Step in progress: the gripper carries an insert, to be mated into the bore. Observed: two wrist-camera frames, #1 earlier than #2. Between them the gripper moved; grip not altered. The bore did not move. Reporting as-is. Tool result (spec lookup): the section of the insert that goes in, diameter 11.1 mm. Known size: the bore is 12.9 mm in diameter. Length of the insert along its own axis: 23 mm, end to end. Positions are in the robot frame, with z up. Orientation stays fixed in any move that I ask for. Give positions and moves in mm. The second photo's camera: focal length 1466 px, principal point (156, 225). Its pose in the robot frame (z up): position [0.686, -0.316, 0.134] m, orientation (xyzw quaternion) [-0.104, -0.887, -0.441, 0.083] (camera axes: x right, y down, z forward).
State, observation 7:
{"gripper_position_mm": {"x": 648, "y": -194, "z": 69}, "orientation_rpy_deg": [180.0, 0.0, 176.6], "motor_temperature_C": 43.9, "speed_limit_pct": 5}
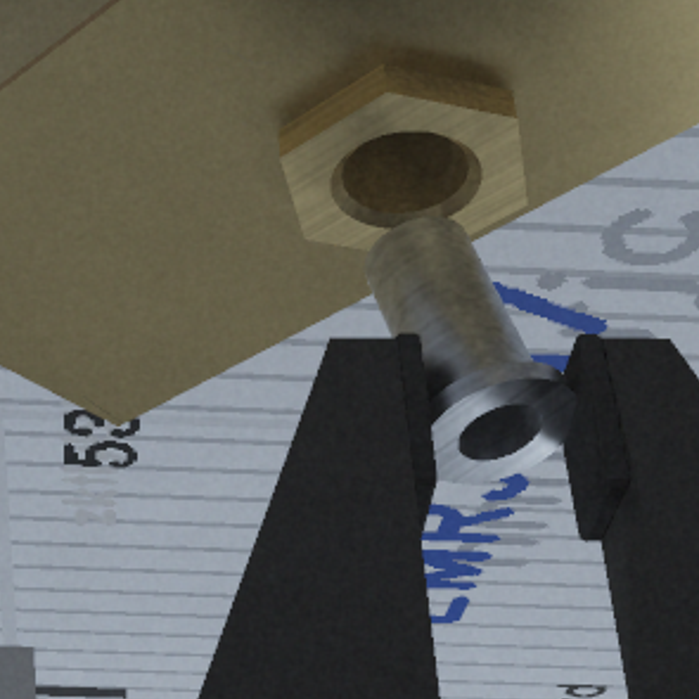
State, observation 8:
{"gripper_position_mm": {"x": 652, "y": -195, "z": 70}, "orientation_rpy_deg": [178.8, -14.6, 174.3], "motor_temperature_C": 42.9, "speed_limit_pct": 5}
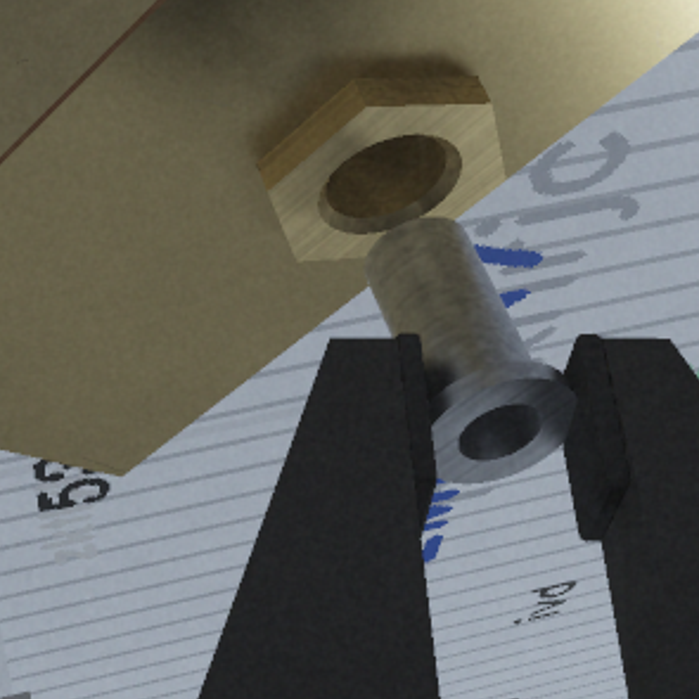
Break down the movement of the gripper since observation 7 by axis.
{"x": 4, "y": -1, "z": 1}
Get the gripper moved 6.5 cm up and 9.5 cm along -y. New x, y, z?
{"x": 652, "y": -290, "z": 135}
